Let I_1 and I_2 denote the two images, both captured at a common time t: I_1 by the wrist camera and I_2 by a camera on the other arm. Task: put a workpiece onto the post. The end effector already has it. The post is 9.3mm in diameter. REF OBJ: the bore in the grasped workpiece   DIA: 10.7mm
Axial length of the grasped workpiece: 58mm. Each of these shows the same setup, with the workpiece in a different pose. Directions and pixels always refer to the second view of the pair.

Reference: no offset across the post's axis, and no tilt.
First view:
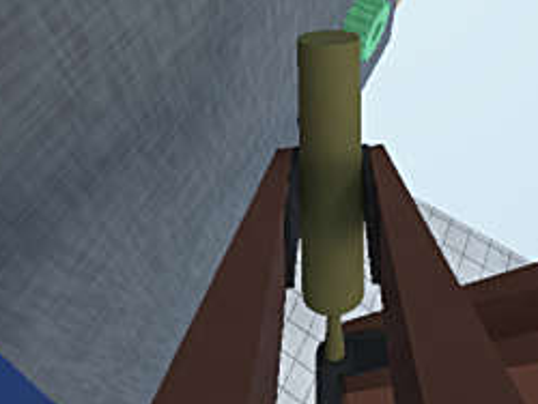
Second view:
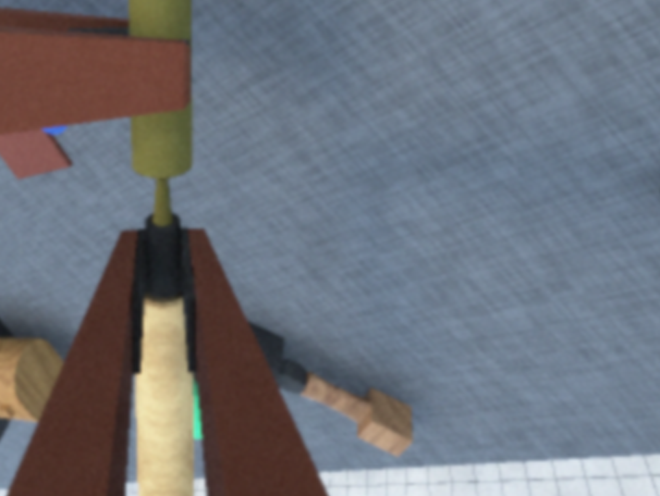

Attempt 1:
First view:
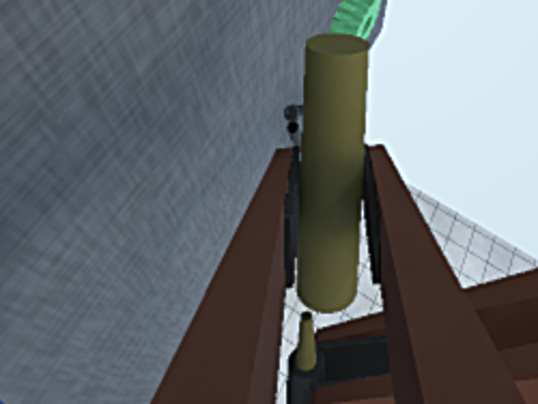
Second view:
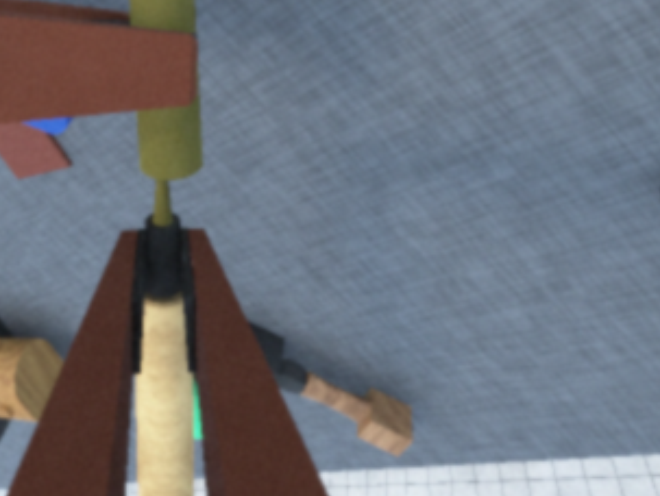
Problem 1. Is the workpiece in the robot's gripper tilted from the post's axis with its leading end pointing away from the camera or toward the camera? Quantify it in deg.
away, 2°

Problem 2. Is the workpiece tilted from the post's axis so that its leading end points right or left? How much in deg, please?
right, 3°

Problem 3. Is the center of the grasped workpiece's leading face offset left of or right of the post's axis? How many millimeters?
right, 2.1 mm

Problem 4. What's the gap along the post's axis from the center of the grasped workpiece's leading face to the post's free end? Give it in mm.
4.7 mm

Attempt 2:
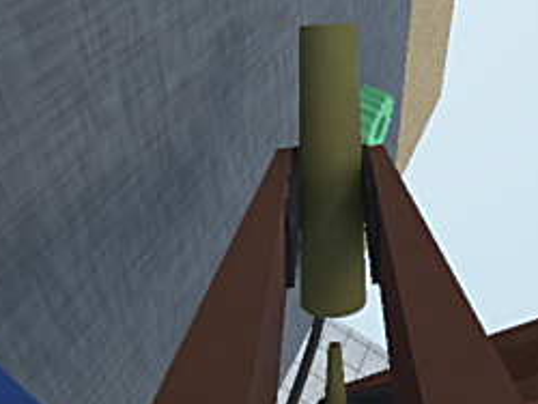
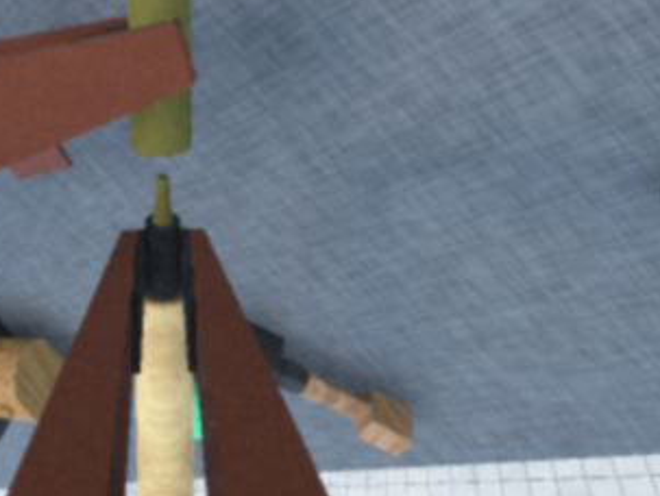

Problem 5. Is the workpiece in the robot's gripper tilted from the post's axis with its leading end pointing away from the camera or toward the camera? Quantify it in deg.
0°

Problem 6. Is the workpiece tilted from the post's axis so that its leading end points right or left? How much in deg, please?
0°

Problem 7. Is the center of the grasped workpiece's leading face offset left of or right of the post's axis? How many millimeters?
left, 0.2 mm

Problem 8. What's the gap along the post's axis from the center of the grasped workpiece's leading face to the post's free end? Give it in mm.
7.6 mm

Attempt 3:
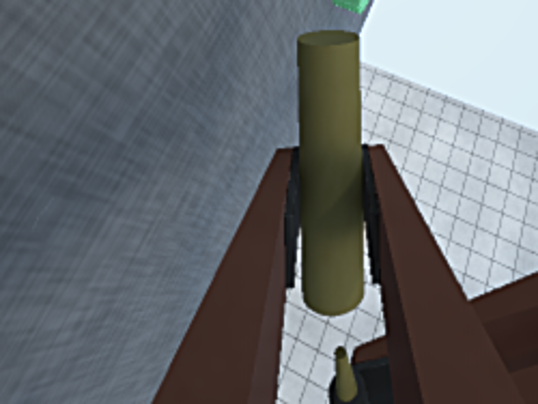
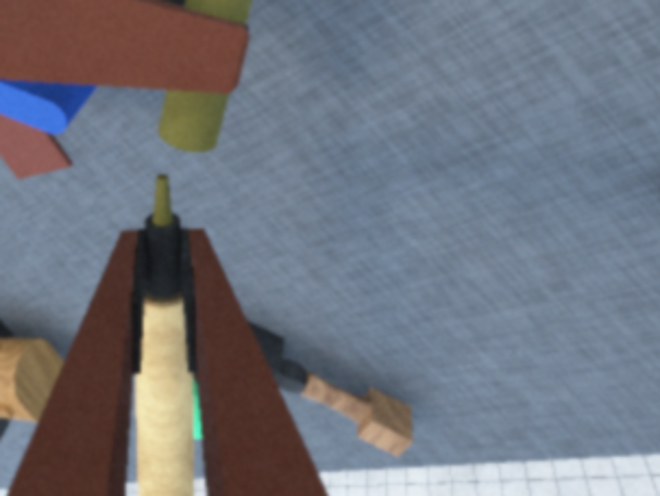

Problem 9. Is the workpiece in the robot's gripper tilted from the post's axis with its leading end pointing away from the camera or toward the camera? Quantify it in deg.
away, 7°

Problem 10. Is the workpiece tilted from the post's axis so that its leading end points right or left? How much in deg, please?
left, 12°

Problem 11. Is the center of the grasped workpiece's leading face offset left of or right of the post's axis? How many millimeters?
right, 5.8 mm

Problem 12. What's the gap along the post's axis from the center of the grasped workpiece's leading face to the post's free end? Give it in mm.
9.4 mm
